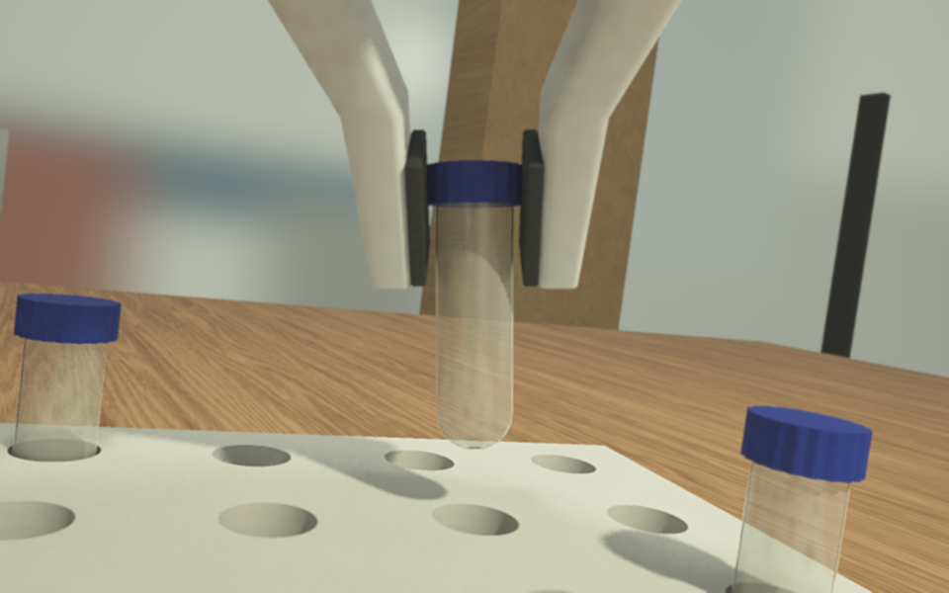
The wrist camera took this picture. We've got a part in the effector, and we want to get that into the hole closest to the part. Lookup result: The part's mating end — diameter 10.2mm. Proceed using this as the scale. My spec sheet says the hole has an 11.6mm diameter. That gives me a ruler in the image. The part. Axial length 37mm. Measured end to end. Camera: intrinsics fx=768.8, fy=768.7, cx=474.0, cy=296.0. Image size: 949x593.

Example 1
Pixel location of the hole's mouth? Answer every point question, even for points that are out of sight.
[475, 518]
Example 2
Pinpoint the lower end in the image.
[474, 448]
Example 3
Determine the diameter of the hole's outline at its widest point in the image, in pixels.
88
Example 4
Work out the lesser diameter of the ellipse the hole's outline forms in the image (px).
30
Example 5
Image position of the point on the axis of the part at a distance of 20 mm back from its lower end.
[474, 298]
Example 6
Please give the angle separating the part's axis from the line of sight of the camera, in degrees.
76
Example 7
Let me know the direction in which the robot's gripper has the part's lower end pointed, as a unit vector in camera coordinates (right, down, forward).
[0.00, 1.00, 0.06]
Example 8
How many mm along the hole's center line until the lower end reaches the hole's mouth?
8.6 mm
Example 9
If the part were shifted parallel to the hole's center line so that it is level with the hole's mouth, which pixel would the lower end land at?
[466, 511]
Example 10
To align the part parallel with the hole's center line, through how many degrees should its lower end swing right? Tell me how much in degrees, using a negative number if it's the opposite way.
-7
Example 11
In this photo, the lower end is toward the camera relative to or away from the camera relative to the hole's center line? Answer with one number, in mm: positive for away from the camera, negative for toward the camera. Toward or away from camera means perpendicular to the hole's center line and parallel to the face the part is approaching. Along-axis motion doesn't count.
2.3
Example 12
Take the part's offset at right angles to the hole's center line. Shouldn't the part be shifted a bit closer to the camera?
Yes
